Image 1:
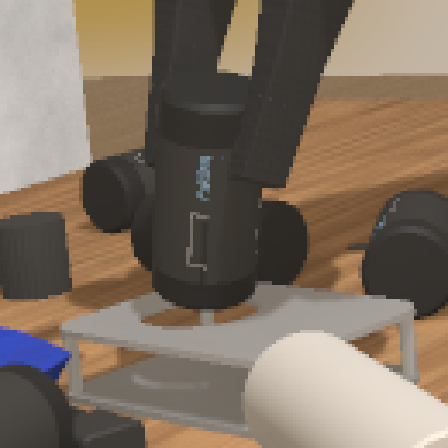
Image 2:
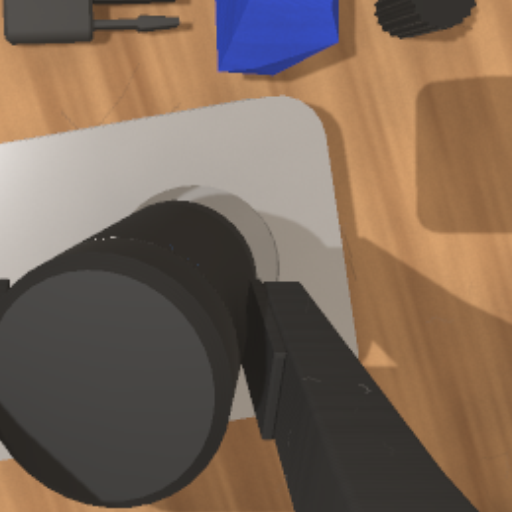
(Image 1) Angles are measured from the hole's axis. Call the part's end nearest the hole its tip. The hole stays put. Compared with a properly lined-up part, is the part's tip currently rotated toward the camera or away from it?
The tip is rotated 13.2° away from the camera.
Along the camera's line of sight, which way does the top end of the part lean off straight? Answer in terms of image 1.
Toward the camera
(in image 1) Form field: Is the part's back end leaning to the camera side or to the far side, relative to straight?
The back end leans 13.2° to the camera side.
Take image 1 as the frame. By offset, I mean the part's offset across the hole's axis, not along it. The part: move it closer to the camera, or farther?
Farther
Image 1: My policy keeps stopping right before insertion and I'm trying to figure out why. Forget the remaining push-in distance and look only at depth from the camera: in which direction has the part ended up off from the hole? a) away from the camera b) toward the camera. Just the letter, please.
b
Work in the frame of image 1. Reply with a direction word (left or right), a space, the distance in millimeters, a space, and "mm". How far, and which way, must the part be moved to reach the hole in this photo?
left 2 mm
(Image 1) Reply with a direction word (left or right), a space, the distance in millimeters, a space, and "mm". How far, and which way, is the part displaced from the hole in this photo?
right 2 mm
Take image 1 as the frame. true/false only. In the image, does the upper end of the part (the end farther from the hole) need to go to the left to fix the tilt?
true
